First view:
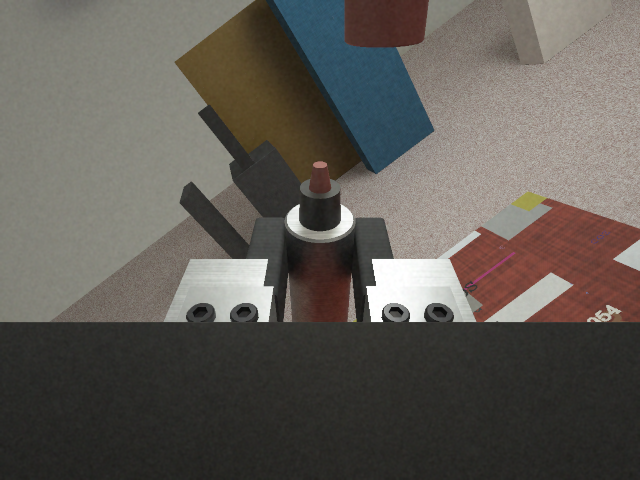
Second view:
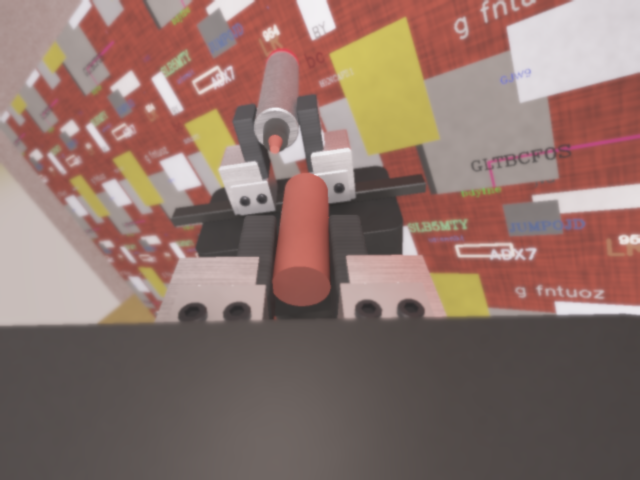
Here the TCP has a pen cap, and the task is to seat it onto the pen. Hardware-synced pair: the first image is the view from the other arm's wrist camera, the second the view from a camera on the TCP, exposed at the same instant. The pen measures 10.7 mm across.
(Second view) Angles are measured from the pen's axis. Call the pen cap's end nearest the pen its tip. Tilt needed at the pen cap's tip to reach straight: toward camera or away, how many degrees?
Toward, 3°
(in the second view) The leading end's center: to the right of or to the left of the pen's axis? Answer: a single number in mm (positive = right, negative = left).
+11
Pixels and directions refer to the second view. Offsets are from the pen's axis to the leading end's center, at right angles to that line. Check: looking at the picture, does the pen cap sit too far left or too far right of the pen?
Too far right
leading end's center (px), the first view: (383, 41)
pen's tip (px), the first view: (320, 164)
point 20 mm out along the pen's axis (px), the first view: (320, 70)
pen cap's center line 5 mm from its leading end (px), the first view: (385, 7)
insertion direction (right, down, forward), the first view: [0.00, 0.77, 0.64]
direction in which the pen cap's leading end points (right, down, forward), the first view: [0.04, 0.80, 0.59]
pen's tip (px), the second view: (274, 149)
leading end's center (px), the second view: (306, 191)
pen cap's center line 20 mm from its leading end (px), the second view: (304, 230)
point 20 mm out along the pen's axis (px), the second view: (271, 180)
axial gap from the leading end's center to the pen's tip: 26 mm
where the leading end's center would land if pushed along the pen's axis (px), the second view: (305, 151)
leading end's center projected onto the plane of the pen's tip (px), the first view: (370, 170)
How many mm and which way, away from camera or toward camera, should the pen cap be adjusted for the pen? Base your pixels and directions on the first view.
2 mm away from the camera.
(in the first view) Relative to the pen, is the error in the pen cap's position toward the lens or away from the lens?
Toward the lens
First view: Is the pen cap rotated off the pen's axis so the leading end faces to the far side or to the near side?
near side
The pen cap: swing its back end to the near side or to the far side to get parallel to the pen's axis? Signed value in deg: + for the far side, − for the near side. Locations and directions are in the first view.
-3
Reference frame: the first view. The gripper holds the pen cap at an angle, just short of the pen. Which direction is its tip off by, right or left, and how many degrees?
Right, 2 degrees
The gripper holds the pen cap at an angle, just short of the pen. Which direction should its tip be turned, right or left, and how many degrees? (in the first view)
Left, 2 degrees
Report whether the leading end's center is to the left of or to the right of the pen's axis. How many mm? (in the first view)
11 mm right
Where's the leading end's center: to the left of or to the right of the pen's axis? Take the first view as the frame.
right
